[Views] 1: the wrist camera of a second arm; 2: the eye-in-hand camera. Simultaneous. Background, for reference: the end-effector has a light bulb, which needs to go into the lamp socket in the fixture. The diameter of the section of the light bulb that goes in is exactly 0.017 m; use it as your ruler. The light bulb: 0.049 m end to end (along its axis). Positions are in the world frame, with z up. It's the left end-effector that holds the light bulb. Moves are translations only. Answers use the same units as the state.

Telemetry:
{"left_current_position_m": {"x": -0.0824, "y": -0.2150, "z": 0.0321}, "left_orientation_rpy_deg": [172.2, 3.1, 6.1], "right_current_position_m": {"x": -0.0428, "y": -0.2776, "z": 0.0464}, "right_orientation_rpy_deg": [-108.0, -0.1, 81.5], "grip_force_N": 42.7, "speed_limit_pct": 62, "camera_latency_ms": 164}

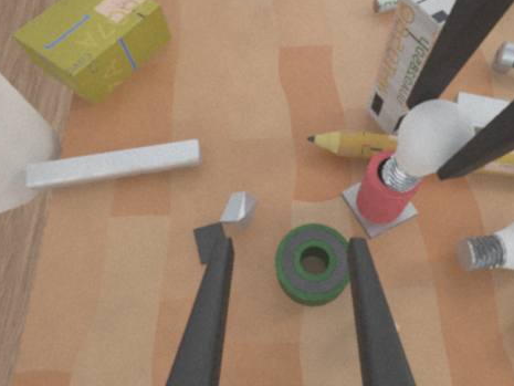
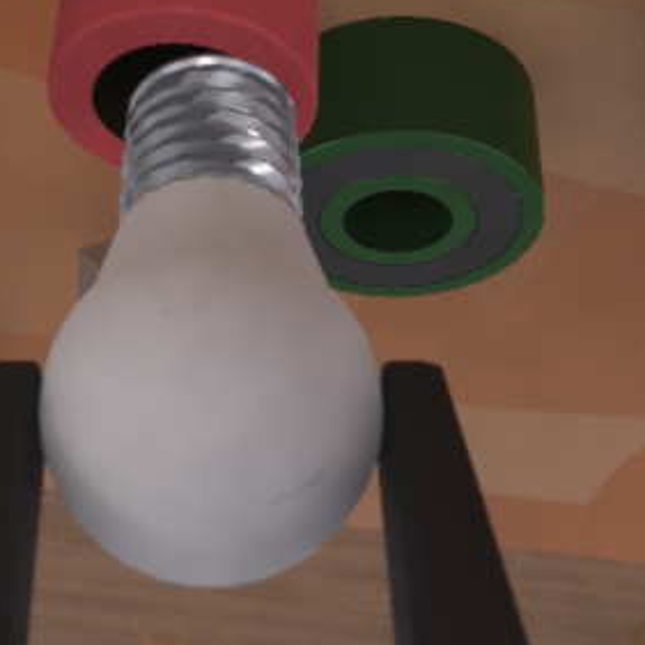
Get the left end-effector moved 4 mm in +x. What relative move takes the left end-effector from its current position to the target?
{"x": 0.0040, "y": 0.0000, "z": 0.0000}
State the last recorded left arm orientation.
[172.2, 3.1, 6.1]
